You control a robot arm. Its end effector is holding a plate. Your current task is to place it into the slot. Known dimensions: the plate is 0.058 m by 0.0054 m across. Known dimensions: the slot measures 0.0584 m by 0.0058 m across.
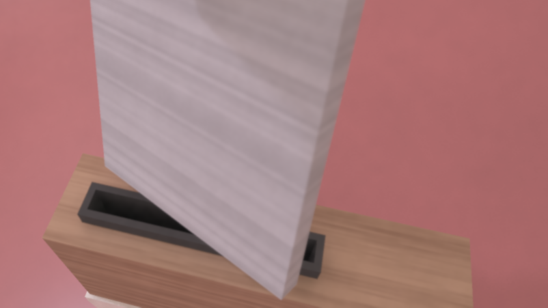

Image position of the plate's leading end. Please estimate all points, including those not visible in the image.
(189, 218)
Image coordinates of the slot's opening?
(199, 224)
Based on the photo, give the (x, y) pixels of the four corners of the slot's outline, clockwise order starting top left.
(95, 189), (317, 240), (314, 263), (86, 209)
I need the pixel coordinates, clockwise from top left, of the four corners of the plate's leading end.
(104, 166), (121, 158), (296, 284), (281, 300)
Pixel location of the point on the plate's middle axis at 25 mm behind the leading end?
(192, 131)
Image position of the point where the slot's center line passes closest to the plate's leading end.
(198, 211)
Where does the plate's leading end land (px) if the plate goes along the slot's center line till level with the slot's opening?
(190, 230)
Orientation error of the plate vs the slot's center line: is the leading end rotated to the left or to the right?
Left
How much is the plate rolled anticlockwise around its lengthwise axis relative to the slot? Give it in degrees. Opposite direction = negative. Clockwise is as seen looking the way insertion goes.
-29
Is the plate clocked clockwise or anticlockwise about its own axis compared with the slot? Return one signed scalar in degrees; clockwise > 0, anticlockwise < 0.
+29
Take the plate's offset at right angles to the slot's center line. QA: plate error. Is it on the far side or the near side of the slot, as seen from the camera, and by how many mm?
Near side, 1.3 mm
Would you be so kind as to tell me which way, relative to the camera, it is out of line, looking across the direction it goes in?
Toward the camera
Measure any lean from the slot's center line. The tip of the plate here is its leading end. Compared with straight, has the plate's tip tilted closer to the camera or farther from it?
Closer to the camera.
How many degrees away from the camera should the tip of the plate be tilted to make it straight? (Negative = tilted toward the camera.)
21°
